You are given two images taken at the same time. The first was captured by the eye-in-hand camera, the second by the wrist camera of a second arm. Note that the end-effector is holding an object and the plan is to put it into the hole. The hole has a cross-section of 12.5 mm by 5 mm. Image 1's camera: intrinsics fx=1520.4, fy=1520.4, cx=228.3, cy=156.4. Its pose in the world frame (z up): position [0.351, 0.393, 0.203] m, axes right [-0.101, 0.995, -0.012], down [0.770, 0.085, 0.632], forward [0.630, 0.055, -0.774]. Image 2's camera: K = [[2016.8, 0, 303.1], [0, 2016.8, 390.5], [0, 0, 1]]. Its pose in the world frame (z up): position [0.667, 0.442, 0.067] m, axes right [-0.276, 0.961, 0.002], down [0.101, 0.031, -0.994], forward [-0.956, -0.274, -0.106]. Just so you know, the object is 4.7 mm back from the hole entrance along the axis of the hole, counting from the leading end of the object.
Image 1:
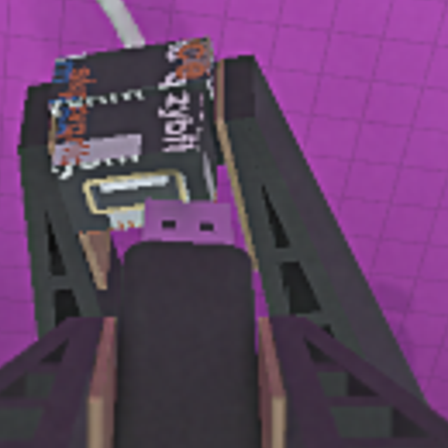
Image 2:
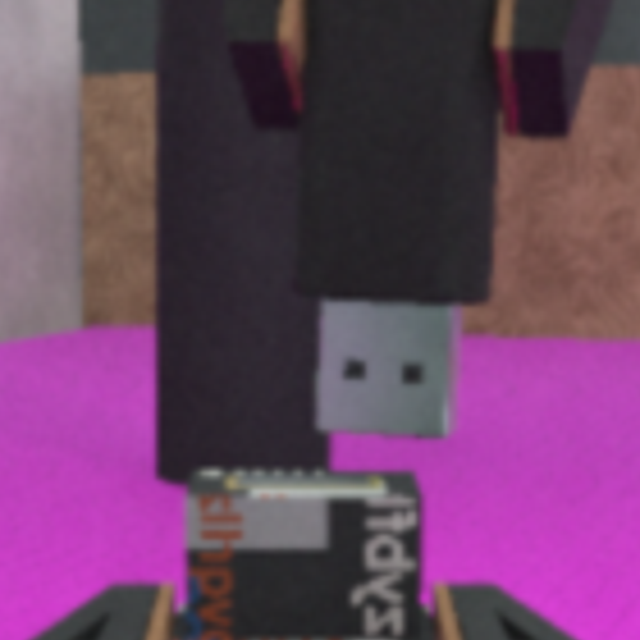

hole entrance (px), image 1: (135, 192)
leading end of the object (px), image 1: (186, 212)
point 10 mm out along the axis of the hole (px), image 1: (131, 240)
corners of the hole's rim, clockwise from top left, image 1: (88, 184), (174, 173), (181, 199), (96, 210)
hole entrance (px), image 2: (303, 483)
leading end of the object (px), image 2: (386, 433)
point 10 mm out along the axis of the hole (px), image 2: (303, 373)
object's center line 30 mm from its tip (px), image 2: (401, 98)
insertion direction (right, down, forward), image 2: [0.00, 0.99, 0.13]
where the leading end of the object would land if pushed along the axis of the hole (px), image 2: (385, 484)
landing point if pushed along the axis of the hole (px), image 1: (187, 190)

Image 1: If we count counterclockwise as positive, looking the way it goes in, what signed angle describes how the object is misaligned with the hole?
-15°

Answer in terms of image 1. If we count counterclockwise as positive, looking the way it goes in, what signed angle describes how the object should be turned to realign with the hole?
15°

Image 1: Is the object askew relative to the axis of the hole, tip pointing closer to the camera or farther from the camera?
farther

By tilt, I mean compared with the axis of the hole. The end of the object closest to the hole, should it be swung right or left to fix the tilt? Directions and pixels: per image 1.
It should be swung right.

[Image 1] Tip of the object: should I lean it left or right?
Right.

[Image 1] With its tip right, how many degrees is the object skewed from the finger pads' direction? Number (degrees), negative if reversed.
0

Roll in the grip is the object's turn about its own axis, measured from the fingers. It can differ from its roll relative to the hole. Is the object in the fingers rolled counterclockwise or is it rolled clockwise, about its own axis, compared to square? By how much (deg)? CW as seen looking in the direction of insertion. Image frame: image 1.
clockwise, 4°

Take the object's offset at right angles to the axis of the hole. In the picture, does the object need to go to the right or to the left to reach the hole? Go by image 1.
It needs to go to the left.

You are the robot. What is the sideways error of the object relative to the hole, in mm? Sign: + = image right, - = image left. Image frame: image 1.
+7.4 mm
